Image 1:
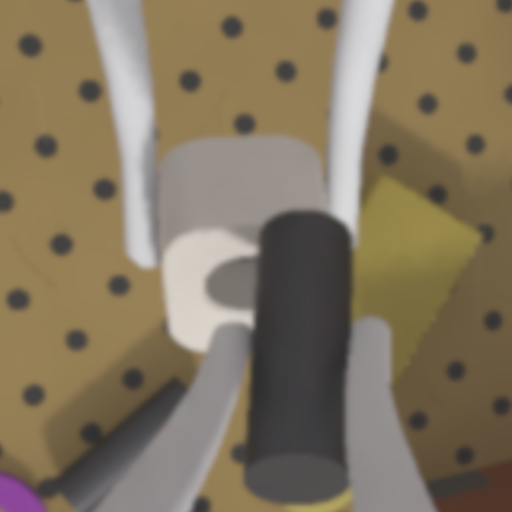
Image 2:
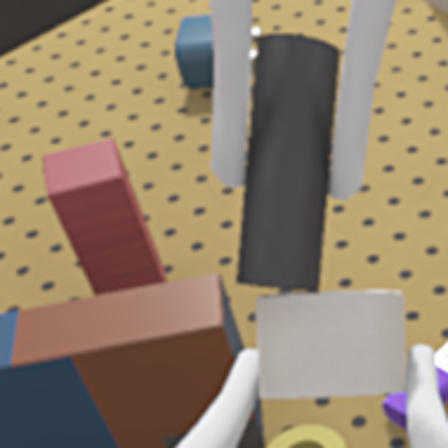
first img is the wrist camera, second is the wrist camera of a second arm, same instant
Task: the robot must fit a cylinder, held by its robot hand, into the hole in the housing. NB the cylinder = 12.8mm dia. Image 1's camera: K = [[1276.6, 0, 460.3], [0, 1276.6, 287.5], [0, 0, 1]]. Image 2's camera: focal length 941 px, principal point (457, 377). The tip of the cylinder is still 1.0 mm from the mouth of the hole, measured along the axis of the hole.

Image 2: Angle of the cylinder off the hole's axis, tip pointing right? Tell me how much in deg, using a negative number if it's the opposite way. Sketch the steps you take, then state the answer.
Tip at (278, 287)
30 mm back along its center line: (295, 91)
If it were straight, that would be at (269, 91)
The difference has a component of 25.8 px right
At about 6.64 px/mm, that's 25.8 / 6.64 = 3.9 mm
Its rear end leans asin(3.9 / 30) = 7° that way, so its tip points left
Final answer: -7
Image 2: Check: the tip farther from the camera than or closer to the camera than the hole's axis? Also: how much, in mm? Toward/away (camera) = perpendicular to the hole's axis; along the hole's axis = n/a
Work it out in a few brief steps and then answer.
Image 2: tip at (278, 287), hole at (329, 297)
Image 1: tip at (306, 239), hole at (253, 286)
Let g be the gap along the axis, d the offset away from image 2's camera, and s the offset to the right in image 2
s ≈ -8.1 mm
In image 2 it looks 1.7 mm out along the axis: 1.0 g - 0.06 d = 1.7
In image 1 it looks -5.6 mm out along the axis: 0.81 g + 0.58 d + 0.02 s = -5.6
Solving: g = 1.0 mm, d = -10.8 mm
Final answer: 10.8 mm closer
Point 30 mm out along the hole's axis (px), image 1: (271, 474)
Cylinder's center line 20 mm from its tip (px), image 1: (301, 362)
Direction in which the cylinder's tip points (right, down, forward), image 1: [-0.04, -0.80, 0.60]
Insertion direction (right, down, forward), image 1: [-0.17, -0.81, 0.56]
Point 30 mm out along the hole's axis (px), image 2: (321, 116)
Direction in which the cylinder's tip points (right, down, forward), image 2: [-0.09, 0.99, 0.04]
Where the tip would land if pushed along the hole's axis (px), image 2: (278, 294)
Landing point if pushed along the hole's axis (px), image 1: (305, 233)
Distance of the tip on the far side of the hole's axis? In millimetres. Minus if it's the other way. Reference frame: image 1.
-10.9
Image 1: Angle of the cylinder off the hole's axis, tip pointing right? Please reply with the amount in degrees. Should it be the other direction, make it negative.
7
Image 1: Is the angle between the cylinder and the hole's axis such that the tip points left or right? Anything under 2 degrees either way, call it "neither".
Right
